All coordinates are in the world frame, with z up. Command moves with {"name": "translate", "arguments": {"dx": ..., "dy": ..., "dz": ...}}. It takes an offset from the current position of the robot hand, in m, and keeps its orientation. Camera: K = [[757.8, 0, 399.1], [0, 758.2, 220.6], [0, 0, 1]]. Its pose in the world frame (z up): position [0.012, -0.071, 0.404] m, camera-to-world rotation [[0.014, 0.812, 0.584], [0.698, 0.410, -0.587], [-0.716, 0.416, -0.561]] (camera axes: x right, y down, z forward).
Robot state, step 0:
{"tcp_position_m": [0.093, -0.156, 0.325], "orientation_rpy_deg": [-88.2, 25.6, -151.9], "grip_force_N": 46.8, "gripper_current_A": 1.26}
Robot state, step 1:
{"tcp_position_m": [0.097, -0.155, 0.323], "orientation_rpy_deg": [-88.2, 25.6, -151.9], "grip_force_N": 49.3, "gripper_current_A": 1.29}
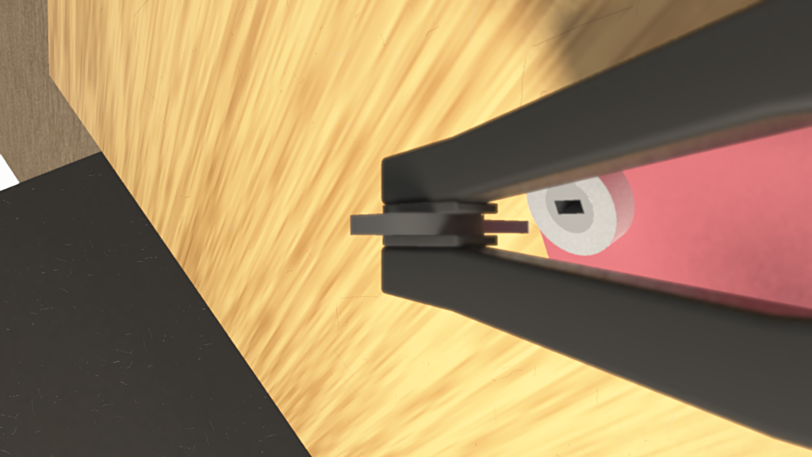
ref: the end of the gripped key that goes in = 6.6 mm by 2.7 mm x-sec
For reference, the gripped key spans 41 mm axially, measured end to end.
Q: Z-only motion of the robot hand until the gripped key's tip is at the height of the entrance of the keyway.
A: {"name": "translate", "arguments": {"dx": 0.000, "dy": 0.000, "dz": -0.012}}
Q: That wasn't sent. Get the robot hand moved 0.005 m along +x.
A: {"name": "translate", "arguments": {"dx": 0.005, "dy": 0.000, "dz": 0.000}}
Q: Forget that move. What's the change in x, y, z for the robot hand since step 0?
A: [0.004, 0.001, -0.002]
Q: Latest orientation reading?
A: [-88.2, 25.6, -151.9]
